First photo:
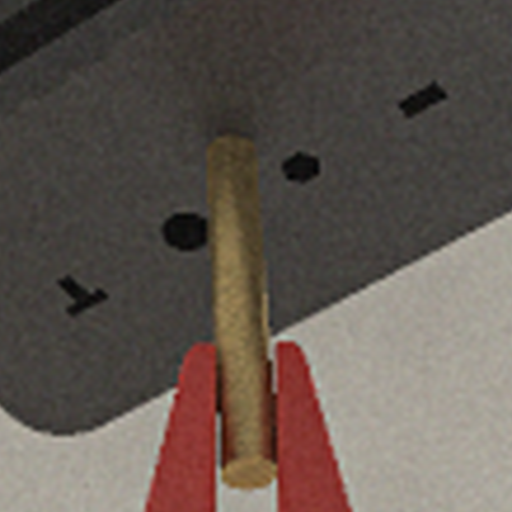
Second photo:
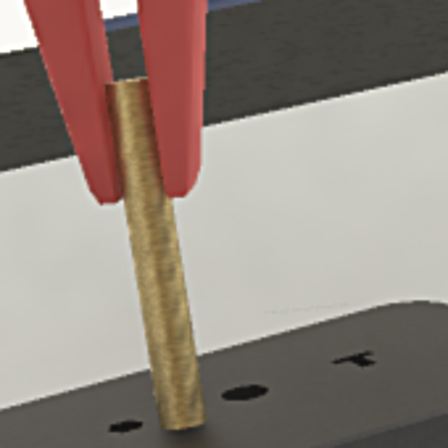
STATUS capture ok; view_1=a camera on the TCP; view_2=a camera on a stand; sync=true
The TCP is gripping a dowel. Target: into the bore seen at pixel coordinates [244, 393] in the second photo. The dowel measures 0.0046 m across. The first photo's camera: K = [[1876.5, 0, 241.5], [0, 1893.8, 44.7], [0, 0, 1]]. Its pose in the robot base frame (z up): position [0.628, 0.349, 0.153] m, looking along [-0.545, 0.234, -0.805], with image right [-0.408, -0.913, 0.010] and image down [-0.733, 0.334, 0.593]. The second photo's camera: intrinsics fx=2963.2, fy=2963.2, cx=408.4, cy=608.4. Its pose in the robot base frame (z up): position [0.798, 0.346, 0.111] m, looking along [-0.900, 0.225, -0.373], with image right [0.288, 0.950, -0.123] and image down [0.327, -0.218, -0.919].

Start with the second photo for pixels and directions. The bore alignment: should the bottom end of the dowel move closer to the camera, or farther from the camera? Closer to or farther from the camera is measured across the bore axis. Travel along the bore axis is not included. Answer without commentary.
Farther
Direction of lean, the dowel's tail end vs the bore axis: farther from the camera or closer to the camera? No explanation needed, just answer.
Farther
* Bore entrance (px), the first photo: (186, 232)
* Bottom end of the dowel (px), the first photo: (231, 152)
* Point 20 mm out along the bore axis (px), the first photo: (183, 392)
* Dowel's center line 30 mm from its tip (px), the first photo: (247, 441)
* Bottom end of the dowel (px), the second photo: (183, 424)
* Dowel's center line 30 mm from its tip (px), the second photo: (133, 111)
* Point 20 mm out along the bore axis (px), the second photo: (214, 196)
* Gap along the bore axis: 0.5 mm
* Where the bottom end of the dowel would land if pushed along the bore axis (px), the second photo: (184, 429)
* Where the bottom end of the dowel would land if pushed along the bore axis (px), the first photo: (231, 149)
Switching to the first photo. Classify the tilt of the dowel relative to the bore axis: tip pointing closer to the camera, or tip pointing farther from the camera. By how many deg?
Closer, 9°
